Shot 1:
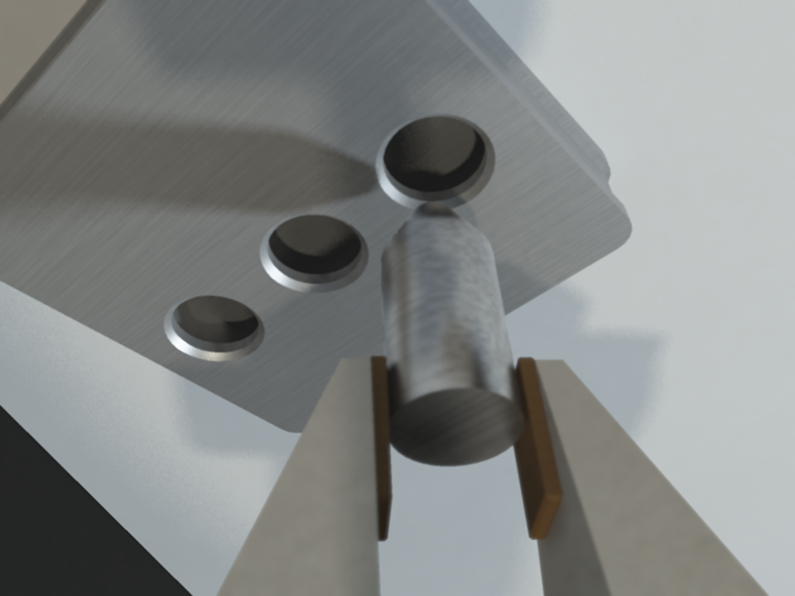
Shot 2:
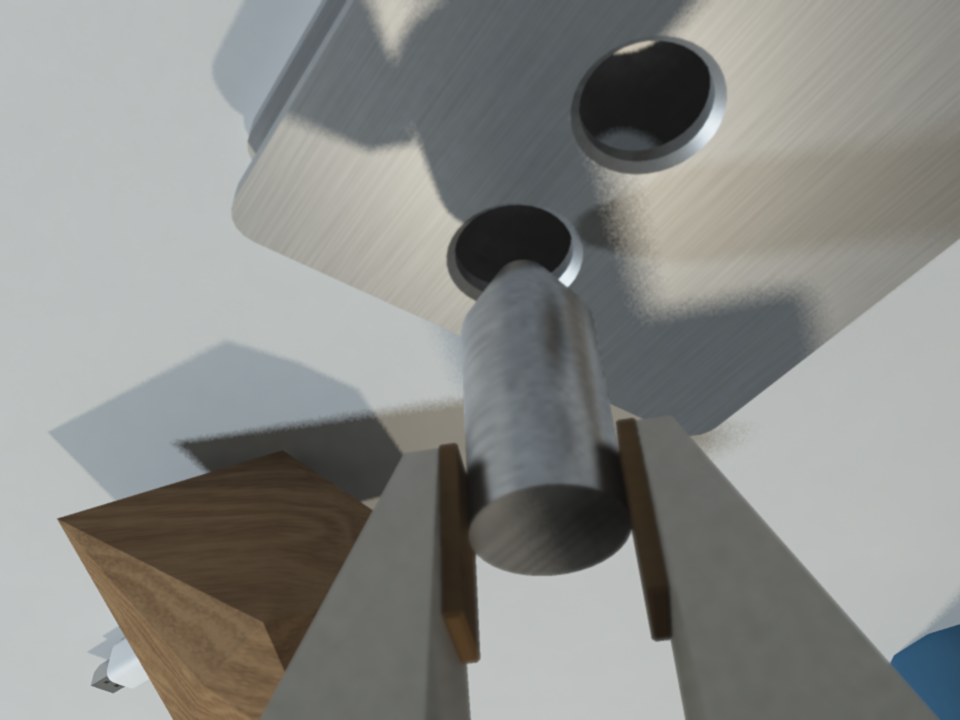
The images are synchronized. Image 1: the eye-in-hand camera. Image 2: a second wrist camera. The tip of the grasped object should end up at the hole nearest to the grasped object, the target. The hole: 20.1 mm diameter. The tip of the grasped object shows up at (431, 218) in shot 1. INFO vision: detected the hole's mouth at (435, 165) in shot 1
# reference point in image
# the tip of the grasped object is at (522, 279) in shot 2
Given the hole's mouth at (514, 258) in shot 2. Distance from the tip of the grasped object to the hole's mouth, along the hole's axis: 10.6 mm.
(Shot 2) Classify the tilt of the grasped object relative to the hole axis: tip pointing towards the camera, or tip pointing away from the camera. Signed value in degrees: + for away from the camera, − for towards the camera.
0
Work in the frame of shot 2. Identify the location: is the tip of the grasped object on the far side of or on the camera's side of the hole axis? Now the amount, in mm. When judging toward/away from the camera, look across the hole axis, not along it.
4.4 mm to the camera's side
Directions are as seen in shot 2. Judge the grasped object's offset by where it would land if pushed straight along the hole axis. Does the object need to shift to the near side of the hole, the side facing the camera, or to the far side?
far
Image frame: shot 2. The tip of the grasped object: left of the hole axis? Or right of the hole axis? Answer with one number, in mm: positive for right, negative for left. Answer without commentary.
+0.8
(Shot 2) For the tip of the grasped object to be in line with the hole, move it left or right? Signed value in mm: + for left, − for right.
+0.8
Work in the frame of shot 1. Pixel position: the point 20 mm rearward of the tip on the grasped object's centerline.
(440, 296)
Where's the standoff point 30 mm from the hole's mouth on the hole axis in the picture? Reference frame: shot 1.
(449, 275)
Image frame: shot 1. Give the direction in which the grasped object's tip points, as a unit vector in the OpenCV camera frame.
[-0.04, -0.71, 0.70]
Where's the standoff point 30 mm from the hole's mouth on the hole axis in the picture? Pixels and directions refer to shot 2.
(528, 390)
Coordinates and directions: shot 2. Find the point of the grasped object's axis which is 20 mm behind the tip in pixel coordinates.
(532, 372)
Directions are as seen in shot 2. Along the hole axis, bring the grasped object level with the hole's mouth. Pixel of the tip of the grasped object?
(517, 237)
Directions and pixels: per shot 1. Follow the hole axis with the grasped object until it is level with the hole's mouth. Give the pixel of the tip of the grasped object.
(427, 183)
